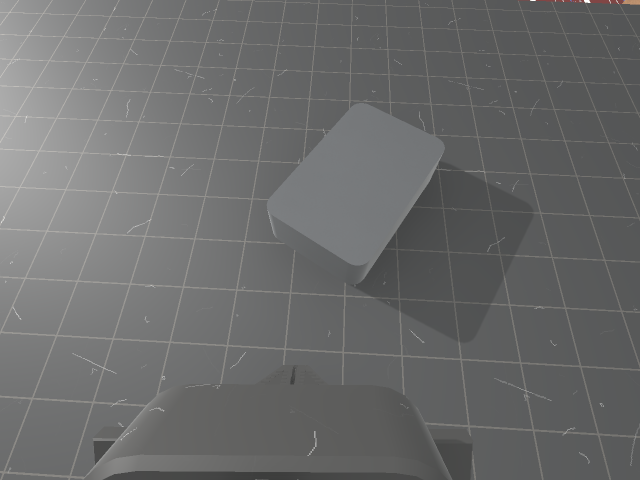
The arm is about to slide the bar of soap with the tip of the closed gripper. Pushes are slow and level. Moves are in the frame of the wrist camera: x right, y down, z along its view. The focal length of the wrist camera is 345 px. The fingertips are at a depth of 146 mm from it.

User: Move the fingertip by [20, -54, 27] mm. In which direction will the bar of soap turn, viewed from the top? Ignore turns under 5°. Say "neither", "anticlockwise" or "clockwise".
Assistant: neither

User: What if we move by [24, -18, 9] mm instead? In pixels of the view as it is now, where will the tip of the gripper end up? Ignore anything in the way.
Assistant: [349, 325]

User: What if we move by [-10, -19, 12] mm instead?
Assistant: [275, 321]

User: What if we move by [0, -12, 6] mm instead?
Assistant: [296, 340]
